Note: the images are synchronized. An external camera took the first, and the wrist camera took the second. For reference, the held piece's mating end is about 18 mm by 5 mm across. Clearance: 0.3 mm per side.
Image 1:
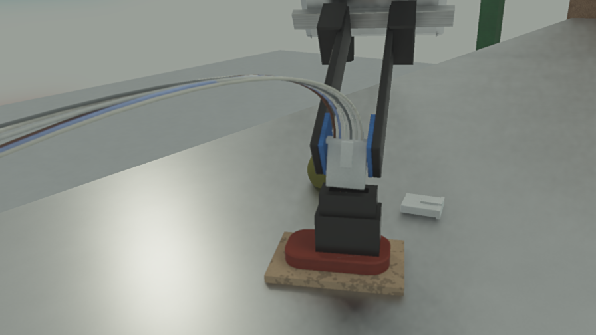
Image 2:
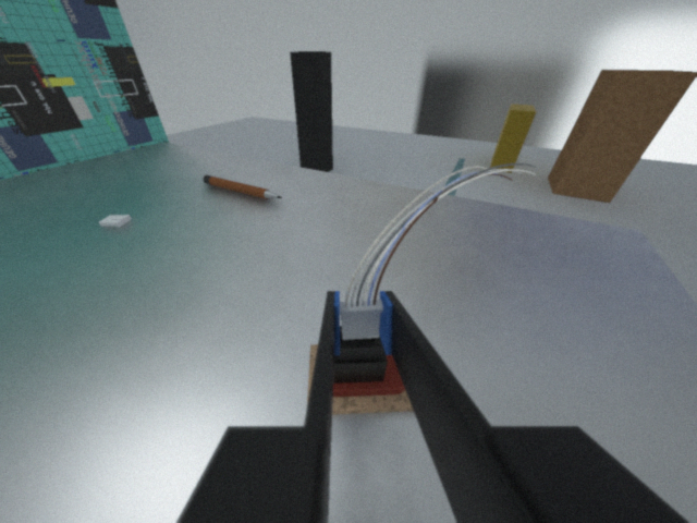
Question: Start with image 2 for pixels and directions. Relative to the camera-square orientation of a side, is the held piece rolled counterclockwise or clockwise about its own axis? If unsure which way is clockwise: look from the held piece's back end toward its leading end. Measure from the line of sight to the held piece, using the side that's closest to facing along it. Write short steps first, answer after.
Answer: Across its leading end, its midline runs from (342, 335) to (378, 333)
Square to the camera, that would run from (342, 334) to (378, 335)
So it's rolled about 6° counterclockwise
Answer: counterclockwise

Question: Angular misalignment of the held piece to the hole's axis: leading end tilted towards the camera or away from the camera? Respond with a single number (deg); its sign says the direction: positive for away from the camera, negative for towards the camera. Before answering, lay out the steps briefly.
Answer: If it were straight, the held piece would be seen about 36° from end-on
It's seen about 32° from end-on
Its back end leans 36 - 32 = 4° towards the camera, so its leading end points away from the camera
Answer: +4

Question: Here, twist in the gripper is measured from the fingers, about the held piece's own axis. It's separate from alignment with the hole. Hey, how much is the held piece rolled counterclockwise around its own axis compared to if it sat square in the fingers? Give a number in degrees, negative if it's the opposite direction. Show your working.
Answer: Across its leading end, its midline runs from (342, 335) to (378, 333)
Square in the fingers, that would run from (342, 335) to (378, 334)
So it's rolled about 2° counterclockwise
Answer: +2

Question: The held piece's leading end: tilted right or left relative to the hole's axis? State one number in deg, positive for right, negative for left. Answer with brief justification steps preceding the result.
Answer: Leading end at (360, 334)
20 mm back along its center line: (360, 310)
If it were straight, that would be at (362, 307)
The difference has a component of 2.0 px left
At about 2.2 px/mm, that's 2.0 / 2.2 = 0.9 mm
Its back end leans asin(0.9 / 20) = 3° that way, so its leading end points right
Answer: +3
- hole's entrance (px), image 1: (348, 189)
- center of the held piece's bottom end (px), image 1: (345, 186)
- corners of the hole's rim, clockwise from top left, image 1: (330, 186), (369, 188), (368, 193), (328, 191)
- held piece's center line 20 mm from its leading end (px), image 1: (347, 145)
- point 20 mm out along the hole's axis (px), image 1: (348, 150)
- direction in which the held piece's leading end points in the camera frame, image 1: [-0.02, 0.94, 0.34]
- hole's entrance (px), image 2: (356, 336)
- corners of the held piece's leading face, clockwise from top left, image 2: (342, 331), (377, 329), (378, 337), (342, 340)
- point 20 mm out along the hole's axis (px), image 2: (358, 309)
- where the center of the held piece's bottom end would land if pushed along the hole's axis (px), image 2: (360, 336)
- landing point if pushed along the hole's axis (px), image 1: (345, 189)

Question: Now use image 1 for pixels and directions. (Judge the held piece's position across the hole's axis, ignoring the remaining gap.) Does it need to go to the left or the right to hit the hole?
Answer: right

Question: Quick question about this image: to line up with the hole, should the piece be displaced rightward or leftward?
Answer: It should be displaced rightward.
